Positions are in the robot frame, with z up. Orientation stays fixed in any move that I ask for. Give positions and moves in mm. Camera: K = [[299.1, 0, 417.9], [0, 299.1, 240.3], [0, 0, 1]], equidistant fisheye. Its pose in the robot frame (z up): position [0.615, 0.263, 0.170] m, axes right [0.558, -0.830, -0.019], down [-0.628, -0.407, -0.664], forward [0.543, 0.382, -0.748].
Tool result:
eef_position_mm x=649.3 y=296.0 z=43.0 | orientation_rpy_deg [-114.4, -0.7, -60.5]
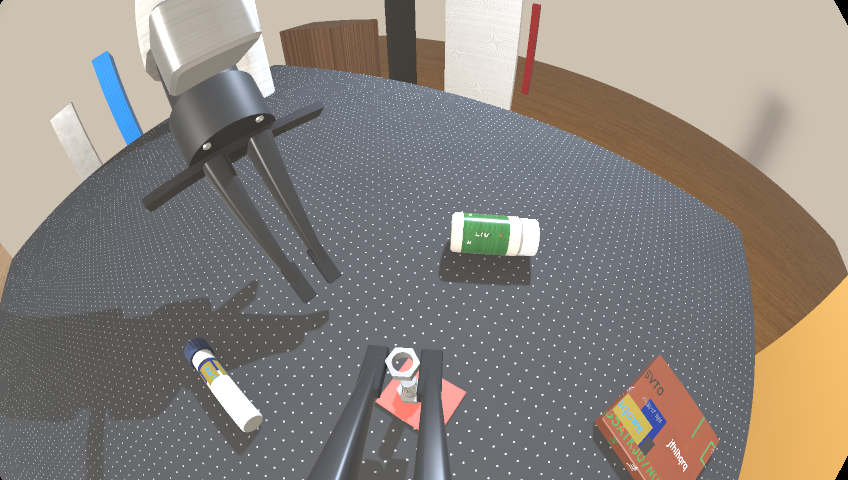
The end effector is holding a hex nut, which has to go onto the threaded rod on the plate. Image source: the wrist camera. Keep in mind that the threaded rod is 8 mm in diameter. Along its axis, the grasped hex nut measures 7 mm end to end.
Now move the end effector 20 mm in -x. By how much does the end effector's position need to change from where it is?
x=-20.0 y=0.0 z=0.0
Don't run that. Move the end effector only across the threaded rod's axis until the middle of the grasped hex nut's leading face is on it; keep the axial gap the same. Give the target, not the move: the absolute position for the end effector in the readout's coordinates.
x=647.7 y=293.3 z=43.0
